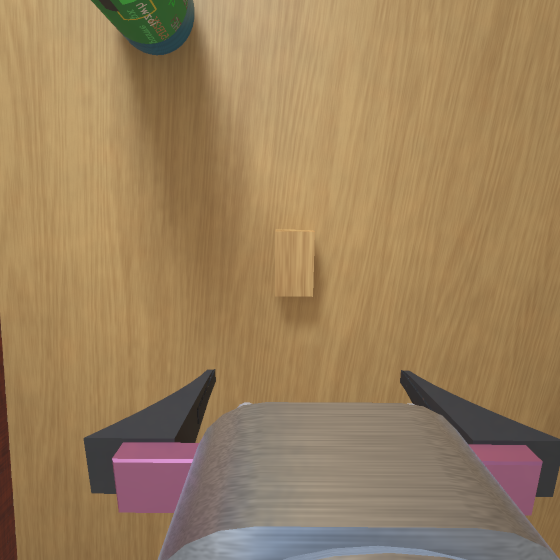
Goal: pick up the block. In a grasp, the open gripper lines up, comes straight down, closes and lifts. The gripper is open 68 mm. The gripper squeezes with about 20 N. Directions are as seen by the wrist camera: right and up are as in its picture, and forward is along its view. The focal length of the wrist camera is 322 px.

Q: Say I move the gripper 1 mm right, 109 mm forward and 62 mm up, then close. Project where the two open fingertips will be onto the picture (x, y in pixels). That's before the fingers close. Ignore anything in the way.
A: (247, 242) and (343, 242)

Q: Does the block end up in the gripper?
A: Yes.
